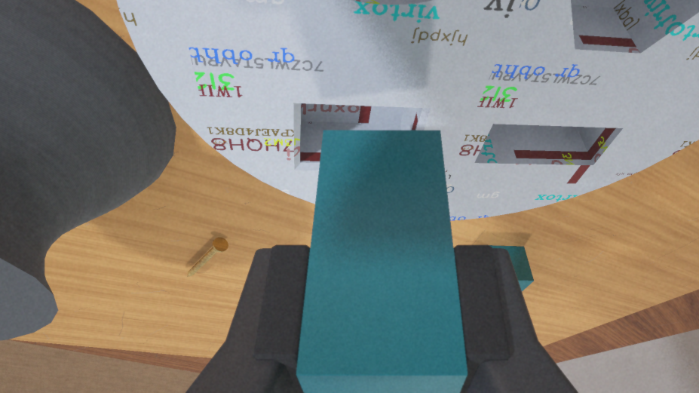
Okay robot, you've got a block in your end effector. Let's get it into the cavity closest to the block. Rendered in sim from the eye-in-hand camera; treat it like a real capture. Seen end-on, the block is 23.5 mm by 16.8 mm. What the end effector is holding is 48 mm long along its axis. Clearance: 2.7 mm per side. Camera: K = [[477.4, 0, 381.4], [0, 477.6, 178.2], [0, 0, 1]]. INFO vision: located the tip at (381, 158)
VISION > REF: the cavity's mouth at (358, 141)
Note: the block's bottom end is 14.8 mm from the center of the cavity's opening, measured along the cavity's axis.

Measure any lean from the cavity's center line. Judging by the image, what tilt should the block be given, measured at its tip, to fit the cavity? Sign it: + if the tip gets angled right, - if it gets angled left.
-5°

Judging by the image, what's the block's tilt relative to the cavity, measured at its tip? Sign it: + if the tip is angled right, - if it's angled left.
5°

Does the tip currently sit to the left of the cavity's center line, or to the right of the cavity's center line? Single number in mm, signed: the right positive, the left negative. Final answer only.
5.1

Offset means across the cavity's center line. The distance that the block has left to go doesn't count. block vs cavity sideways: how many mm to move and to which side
5.1 mm, left

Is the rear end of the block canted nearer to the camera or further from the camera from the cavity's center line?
Nearer

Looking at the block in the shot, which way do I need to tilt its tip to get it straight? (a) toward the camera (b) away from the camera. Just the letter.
a

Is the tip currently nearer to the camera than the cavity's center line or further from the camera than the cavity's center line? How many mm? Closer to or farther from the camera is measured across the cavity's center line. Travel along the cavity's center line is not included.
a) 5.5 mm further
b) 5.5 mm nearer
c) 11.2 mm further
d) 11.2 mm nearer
d

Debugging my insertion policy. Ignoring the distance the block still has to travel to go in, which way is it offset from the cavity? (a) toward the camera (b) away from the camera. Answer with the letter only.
a

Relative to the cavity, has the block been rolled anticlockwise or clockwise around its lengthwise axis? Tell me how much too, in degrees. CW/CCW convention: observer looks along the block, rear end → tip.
8° anticlockwise

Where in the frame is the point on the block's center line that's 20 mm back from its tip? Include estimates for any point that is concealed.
(381, 237)

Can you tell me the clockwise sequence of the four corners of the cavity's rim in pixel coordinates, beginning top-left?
(300, 107), (423, 112), (406, 168), (299, 166)

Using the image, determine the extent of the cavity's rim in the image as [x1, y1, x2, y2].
[299, 107, 423, 168]

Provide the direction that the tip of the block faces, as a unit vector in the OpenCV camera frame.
[0.00, -0.77, 0.64]

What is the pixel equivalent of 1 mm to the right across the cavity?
4.0

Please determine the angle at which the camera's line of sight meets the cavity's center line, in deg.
50

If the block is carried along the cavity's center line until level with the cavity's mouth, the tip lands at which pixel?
(376, 108)
